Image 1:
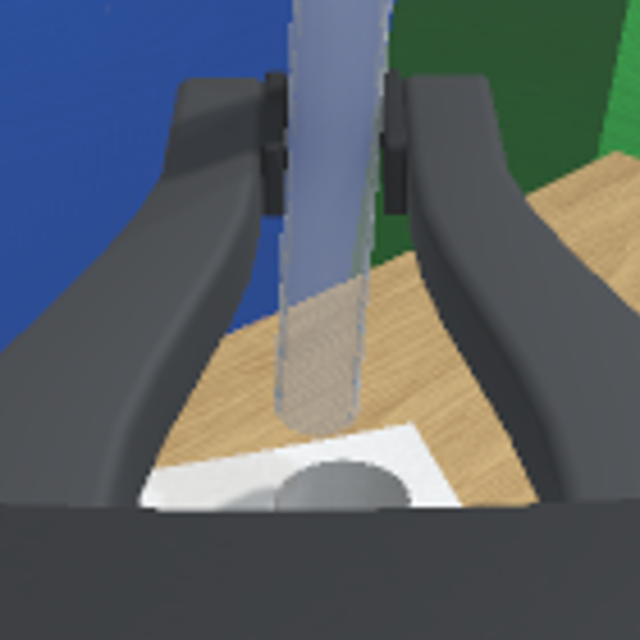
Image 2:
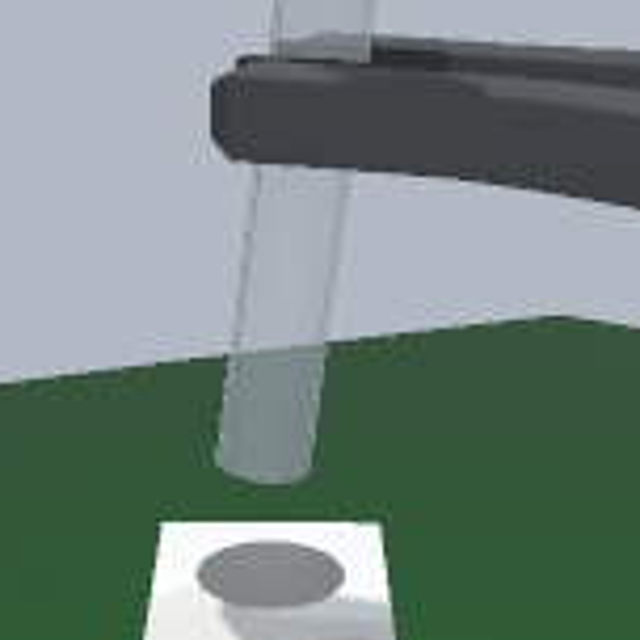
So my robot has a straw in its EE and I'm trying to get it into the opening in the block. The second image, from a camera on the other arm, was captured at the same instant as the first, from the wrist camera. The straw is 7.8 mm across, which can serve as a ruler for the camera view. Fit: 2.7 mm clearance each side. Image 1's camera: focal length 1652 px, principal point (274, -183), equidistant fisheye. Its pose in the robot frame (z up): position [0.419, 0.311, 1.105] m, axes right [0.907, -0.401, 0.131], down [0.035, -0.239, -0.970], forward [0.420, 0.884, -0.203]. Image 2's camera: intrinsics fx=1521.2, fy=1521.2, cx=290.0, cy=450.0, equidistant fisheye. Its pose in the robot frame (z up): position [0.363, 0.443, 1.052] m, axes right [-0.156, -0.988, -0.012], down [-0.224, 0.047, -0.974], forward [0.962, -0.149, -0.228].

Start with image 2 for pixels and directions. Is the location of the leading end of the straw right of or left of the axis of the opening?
left
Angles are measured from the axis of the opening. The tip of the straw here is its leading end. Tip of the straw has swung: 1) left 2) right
1
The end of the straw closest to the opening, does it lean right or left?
It leans left.
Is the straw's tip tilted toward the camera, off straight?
Yes.
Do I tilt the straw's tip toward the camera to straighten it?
No.
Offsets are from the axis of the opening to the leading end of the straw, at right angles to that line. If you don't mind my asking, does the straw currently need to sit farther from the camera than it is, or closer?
farther
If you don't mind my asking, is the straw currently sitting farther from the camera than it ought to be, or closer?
closer
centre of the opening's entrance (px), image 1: (342, 501)
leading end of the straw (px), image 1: (316, 407)
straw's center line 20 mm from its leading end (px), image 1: (327, 238)
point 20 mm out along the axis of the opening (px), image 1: (341, 333)
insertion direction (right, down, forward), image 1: [0.02, 0.96, 0.27]
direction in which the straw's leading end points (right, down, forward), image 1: [-0.03, 0.93, 0.37]
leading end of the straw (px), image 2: (262, 464)
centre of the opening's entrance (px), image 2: (270, 573)
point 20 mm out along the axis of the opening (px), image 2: (273, 360)
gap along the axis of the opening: 11 mm
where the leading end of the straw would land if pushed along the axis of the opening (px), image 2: (261, 585)
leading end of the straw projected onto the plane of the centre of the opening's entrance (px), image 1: (317, 500)
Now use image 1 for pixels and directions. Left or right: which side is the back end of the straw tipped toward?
Right
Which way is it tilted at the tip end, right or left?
left
